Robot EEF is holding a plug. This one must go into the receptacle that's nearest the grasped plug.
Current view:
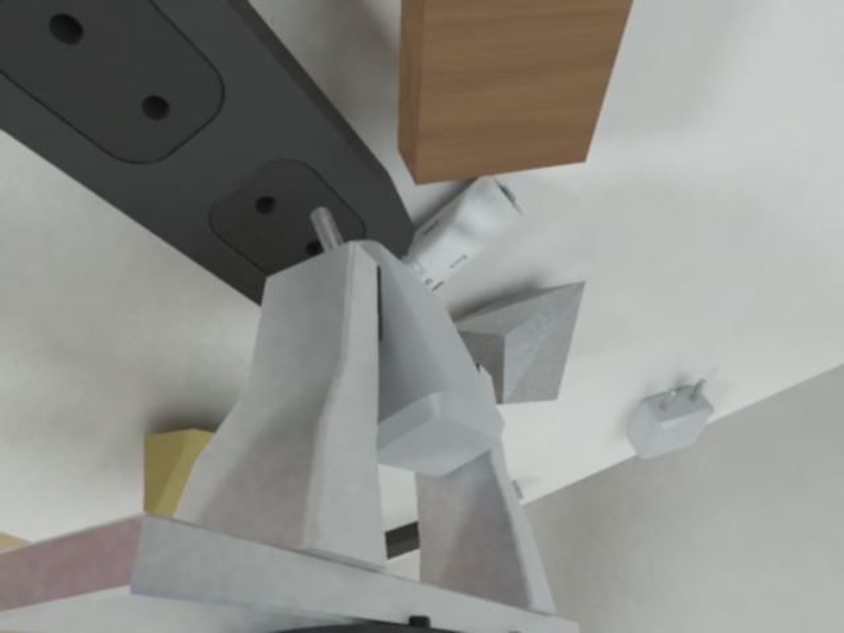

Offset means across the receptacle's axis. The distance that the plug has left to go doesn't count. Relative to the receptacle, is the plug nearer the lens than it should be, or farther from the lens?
Nearer
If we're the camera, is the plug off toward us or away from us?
toward us
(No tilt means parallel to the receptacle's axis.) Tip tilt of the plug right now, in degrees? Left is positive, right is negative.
+5°
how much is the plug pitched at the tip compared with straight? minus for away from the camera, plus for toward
+10°
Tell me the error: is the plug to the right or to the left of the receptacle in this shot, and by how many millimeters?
To the right, 11.4 millimeters
